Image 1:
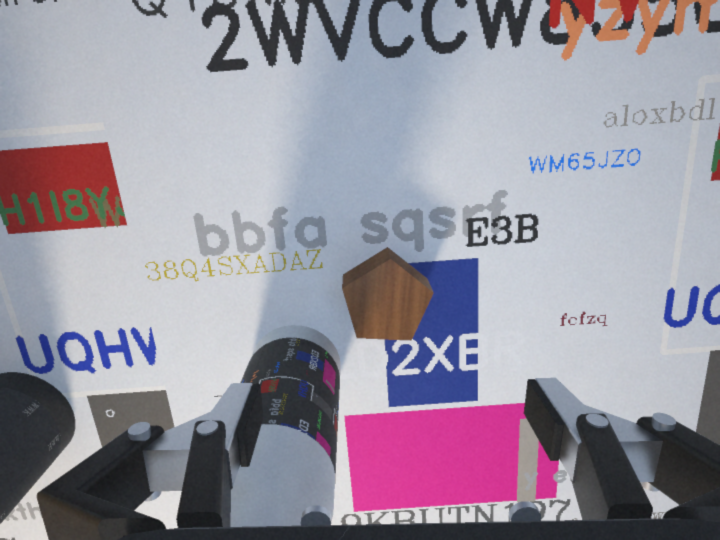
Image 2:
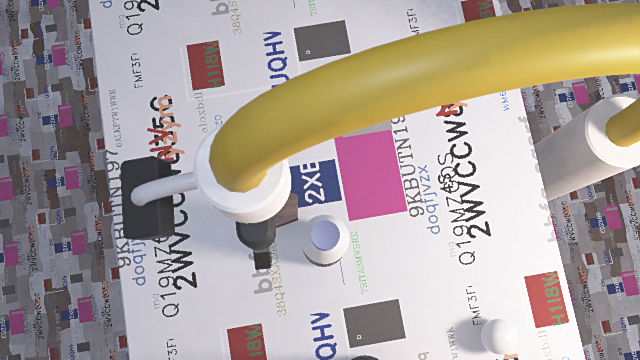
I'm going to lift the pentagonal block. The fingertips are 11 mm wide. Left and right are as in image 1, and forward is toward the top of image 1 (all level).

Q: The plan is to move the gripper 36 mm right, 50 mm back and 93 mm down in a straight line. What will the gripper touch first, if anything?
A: The bottle
